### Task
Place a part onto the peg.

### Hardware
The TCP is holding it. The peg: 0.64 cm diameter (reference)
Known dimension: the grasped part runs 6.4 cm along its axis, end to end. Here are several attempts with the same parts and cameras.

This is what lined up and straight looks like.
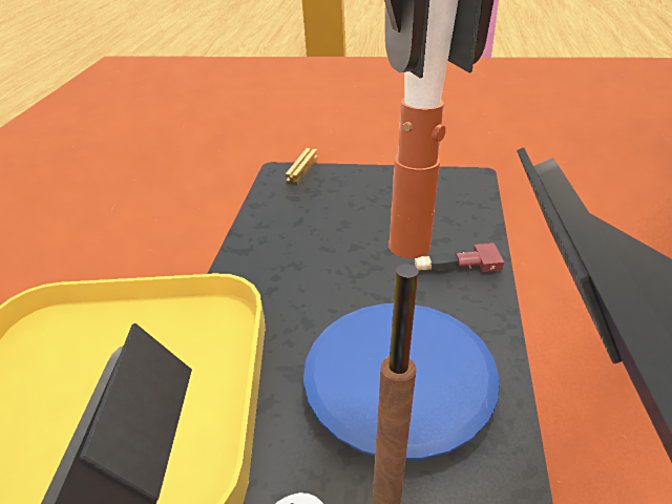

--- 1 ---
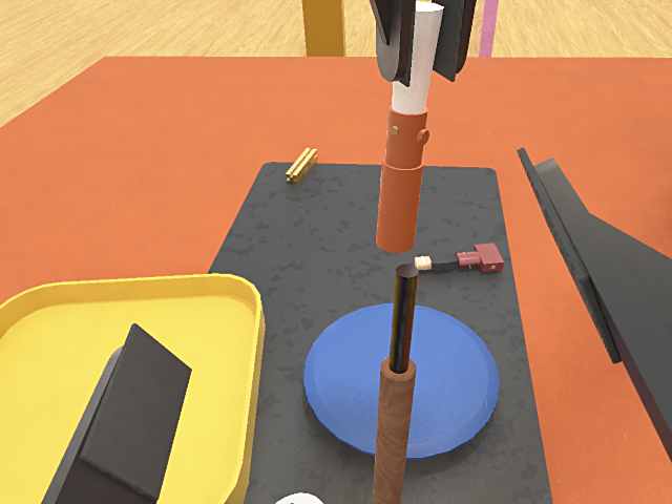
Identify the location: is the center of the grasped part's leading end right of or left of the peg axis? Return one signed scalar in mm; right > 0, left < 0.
-4
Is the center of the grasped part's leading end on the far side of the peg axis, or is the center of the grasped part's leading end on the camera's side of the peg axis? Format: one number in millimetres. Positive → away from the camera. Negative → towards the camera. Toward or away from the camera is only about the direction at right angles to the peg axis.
9
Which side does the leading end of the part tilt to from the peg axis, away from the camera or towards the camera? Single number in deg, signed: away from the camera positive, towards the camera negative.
-1
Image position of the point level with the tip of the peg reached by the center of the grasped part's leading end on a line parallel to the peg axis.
(394, 250)
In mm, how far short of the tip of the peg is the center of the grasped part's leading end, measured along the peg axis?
3 mm

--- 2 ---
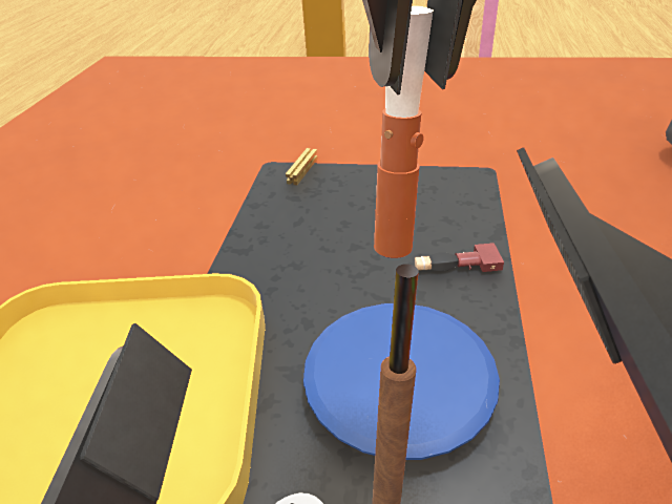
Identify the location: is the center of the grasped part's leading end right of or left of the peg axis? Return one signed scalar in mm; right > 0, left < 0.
-5
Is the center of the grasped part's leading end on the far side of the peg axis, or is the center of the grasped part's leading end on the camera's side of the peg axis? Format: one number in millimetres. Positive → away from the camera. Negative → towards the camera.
8
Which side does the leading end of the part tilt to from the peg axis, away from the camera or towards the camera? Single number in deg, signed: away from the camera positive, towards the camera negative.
-2
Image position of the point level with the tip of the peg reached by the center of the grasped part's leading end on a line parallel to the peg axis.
(392, 253)
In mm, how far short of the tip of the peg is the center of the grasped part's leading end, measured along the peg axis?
2 mm

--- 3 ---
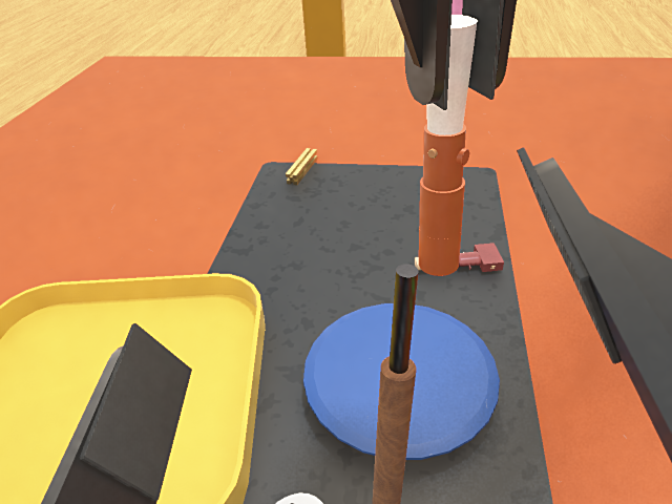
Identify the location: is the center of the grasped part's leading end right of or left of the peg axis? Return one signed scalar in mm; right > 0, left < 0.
8
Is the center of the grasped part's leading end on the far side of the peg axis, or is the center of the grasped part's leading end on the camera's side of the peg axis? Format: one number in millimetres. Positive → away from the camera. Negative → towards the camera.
2
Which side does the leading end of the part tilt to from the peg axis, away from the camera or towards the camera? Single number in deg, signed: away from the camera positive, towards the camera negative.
2
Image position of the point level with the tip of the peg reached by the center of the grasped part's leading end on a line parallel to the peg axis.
(437, 270)
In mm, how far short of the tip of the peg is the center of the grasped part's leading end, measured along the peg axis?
2 mm

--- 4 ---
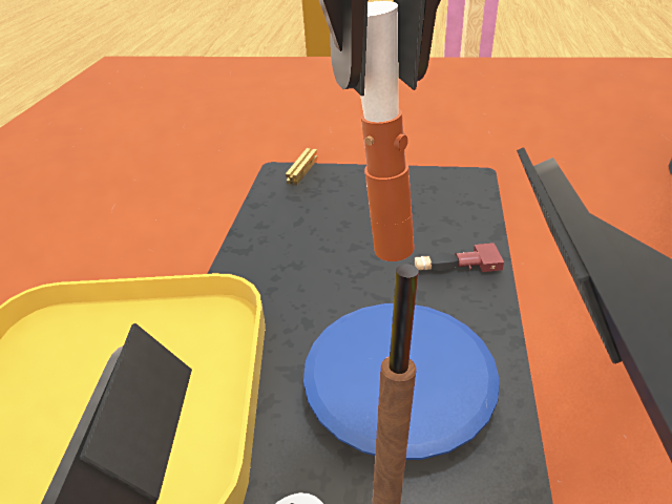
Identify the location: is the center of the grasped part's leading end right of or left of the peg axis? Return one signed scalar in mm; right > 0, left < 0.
-4
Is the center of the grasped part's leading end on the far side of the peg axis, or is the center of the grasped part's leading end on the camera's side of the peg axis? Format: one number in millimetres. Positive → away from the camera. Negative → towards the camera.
3
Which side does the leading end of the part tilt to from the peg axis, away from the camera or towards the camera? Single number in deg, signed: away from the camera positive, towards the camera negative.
4
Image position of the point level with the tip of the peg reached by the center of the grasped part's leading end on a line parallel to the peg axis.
(393, 263)
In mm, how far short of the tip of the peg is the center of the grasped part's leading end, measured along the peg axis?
5 mm

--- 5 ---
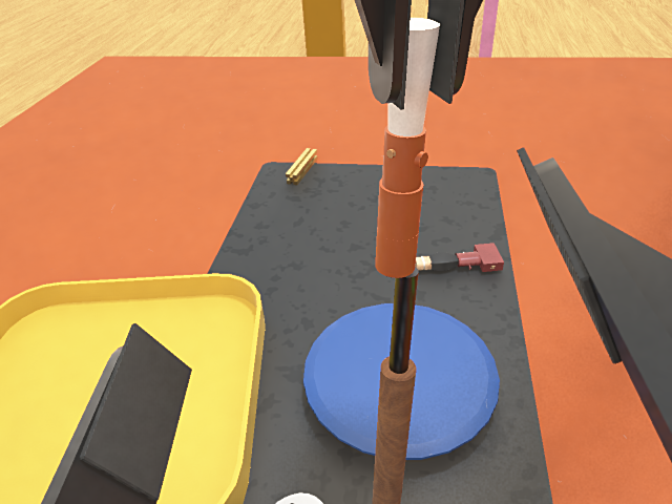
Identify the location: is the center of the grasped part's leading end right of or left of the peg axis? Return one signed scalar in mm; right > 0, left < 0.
-3
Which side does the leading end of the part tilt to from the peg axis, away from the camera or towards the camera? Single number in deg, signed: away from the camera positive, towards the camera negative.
0
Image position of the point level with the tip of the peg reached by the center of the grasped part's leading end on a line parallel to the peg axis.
(394, 270)
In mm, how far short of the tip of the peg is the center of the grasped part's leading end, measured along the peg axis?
1 mm

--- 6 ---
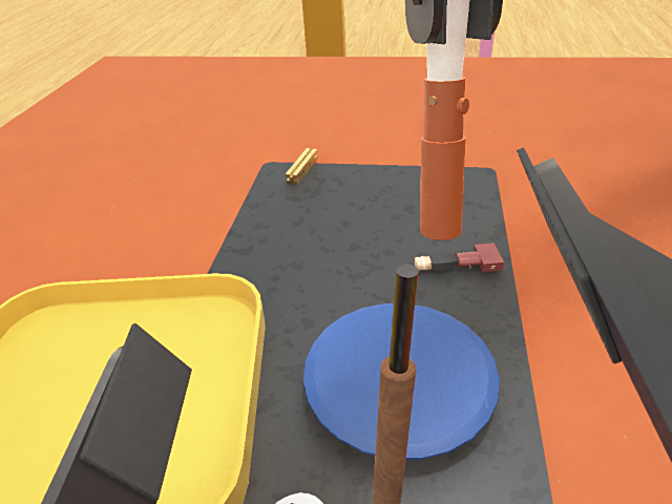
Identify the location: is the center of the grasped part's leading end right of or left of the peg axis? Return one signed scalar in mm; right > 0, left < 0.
8
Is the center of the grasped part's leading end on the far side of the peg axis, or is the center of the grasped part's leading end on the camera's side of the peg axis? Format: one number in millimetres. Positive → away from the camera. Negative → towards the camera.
5
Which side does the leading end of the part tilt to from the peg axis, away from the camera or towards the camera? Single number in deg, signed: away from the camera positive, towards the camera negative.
-9
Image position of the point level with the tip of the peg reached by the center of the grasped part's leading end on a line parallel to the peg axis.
(436, 264)
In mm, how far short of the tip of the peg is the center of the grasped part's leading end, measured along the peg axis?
11 mm

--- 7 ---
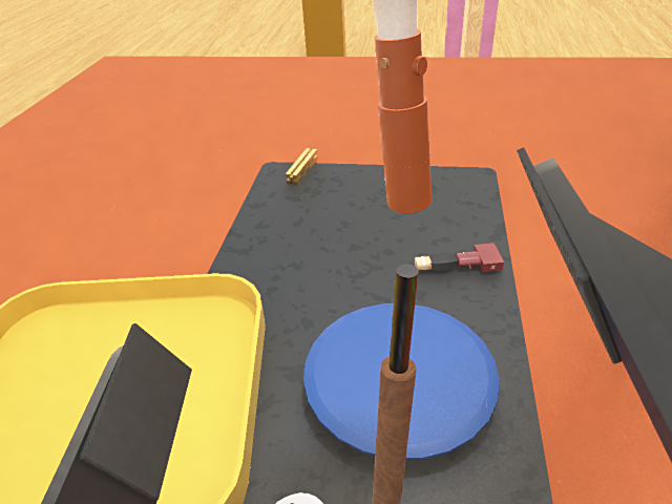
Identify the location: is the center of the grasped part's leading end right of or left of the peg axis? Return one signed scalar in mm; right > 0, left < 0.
-1
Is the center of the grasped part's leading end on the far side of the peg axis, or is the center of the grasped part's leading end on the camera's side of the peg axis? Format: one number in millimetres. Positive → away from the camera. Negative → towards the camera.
-3
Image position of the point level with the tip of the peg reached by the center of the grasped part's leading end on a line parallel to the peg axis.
(403, 277)
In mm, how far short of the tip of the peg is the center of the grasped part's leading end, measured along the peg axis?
24 mm
